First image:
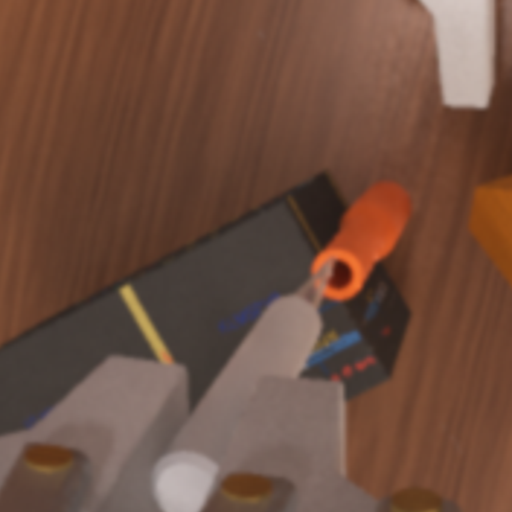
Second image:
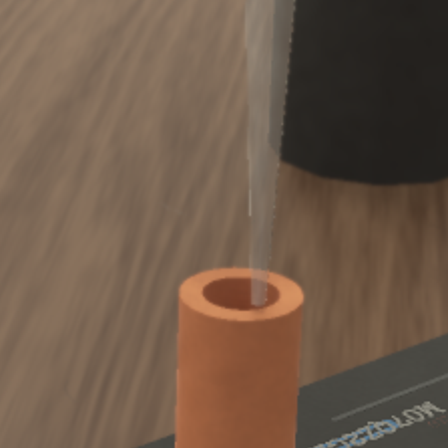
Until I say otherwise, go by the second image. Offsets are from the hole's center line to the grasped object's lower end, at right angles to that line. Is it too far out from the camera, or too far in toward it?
Too far in toward the camera, 3.1 mm.

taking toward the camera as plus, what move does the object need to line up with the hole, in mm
-3.1 mm

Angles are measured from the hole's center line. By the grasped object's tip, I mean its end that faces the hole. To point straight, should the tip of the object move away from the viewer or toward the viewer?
away

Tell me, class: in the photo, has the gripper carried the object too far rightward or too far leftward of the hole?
It has carried it too far rightward.

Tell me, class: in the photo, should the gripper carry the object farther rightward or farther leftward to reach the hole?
It should carry it farther leftward.
